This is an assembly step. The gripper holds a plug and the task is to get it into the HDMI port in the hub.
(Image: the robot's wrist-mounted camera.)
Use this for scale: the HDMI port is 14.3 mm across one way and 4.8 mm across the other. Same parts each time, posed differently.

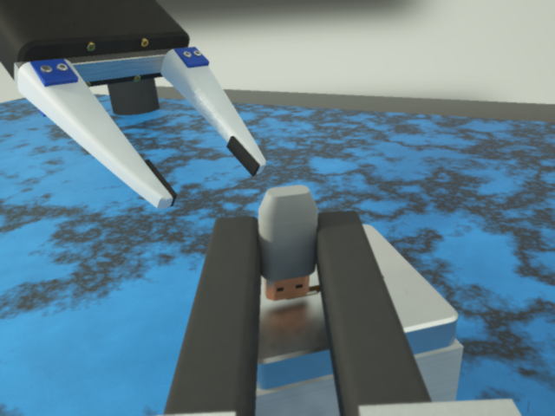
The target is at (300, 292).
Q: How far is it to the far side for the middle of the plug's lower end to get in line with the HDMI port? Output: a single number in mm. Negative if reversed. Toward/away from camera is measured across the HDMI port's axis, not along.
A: 4.0
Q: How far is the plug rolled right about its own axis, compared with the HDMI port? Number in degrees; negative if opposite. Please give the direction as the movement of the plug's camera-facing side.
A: 1
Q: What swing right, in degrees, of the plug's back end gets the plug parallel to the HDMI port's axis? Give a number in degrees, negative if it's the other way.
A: -3
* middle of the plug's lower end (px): (287, 294)
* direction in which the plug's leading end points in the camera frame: [0.00, 0.89, 0.45]

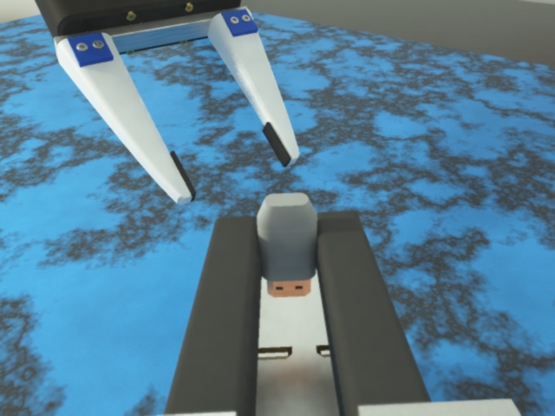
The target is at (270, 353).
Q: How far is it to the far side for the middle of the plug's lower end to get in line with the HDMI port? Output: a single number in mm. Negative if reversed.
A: -8.9
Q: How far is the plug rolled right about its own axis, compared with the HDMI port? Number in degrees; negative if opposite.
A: 0
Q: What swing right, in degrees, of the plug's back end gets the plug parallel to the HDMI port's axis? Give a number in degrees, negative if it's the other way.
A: -1
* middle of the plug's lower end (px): (289, 292)
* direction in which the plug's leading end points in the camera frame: [0.04, 0.82, 0.58]

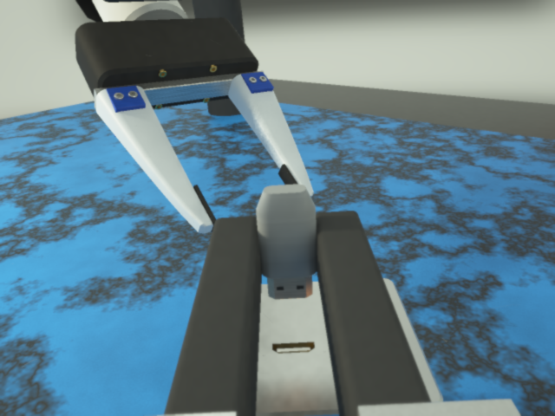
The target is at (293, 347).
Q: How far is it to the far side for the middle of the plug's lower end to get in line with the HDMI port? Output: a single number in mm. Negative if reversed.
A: 0.0
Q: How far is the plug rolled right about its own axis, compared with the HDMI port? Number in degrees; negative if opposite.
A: 0
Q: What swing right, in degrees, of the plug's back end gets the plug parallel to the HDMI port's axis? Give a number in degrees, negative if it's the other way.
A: 0
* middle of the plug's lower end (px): (290, 295)
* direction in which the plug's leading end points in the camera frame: [0.06, 0.91, 0.42]

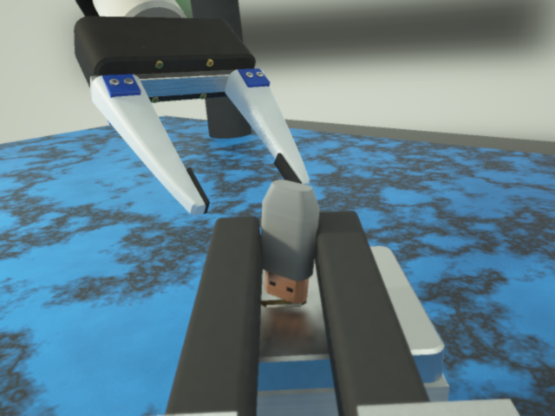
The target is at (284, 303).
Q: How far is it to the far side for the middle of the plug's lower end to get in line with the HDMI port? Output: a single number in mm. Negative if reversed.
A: 0.0
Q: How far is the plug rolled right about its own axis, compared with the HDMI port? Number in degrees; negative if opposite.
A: -32
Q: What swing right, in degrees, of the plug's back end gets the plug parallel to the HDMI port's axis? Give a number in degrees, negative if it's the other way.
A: -7
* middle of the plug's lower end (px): (283, 295)
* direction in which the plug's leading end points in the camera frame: [-0.06, 0.94, 0.35]

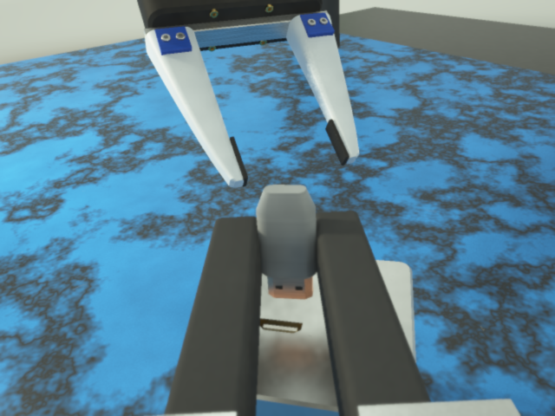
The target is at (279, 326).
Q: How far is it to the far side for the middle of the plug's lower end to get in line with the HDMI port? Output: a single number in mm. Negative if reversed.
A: -2.0
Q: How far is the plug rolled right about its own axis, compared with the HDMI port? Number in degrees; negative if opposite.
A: 3
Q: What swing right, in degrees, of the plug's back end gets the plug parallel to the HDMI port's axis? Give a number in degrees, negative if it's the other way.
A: -1
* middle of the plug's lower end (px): (290, 295)
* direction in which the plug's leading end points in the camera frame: [0.06, 0.91, 0.42]

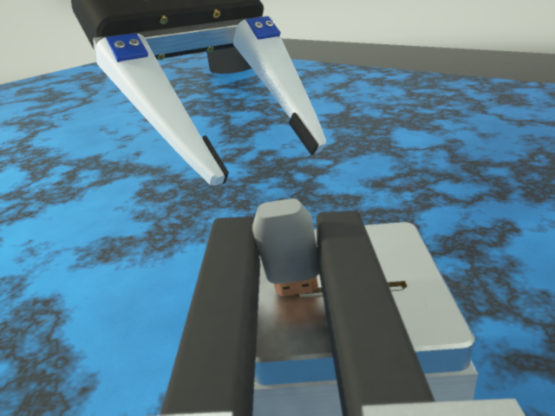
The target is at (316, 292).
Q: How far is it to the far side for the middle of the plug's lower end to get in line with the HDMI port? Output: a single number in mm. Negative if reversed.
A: -0.5
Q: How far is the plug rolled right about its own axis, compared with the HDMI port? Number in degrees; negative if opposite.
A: 0
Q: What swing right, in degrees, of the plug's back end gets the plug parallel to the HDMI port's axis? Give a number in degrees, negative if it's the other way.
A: 5
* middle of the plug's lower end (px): (297, 289)
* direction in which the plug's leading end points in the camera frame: [0.17, 0.73, 0.66]
